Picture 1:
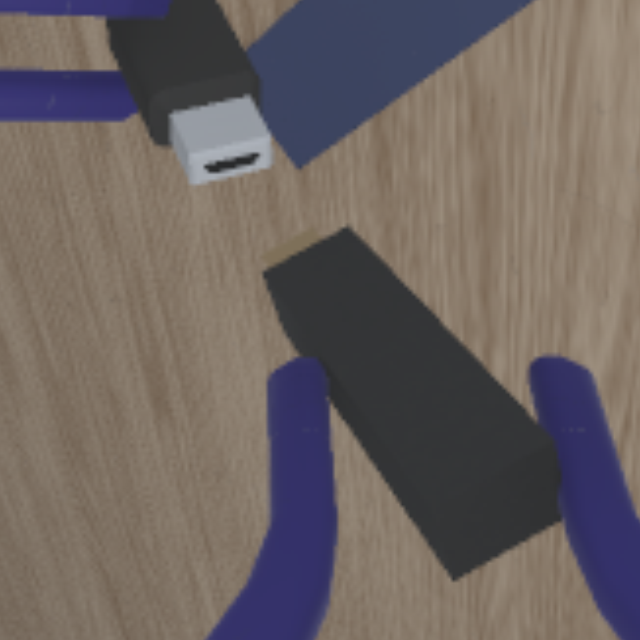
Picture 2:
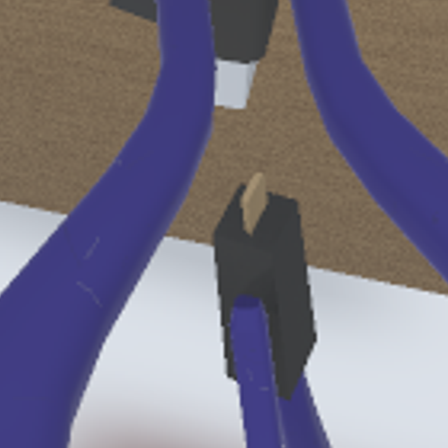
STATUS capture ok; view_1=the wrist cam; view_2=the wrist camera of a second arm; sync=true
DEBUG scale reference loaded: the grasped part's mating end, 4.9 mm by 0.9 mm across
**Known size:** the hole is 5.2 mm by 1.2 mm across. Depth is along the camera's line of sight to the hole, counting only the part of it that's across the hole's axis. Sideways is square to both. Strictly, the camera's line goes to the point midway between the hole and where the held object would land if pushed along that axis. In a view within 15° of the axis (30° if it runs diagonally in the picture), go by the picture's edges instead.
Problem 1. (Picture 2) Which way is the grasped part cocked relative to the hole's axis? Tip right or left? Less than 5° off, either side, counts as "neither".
left
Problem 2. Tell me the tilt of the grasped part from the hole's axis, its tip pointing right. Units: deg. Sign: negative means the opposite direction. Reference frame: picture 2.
-8
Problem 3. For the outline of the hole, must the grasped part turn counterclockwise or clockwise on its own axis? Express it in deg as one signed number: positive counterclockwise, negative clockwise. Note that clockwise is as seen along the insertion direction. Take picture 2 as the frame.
-13
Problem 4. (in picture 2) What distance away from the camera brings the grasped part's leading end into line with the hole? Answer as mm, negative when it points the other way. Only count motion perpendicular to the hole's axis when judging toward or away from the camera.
0.2
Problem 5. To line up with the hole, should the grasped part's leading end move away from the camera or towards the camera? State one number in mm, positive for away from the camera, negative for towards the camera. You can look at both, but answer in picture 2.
0.2
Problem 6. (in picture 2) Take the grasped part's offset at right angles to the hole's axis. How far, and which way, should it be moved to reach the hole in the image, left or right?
2.9 mm left
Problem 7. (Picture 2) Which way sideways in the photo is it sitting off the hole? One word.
right
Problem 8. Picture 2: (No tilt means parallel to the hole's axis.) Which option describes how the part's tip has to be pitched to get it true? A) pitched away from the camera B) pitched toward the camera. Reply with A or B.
A
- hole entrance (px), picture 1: [232, 163]
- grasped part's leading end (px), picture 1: [287, 245]
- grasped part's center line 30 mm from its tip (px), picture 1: [476, 479]
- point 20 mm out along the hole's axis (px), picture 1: [310, 319]
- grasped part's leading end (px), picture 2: [251, 186]
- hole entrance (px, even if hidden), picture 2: [233, 84]
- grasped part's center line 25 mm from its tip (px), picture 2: [267, 320]
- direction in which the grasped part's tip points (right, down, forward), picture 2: [-0.17, -0.73, -0.66]
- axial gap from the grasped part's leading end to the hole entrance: 14.1 mm
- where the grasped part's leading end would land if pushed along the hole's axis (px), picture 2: [261, 88]
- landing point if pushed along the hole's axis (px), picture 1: [233, 137]
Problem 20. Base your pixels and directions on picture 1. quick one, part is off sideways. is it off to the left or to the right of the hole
to the right
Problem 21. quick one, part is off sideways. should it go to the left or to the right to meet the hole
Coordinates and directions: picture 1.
to the left
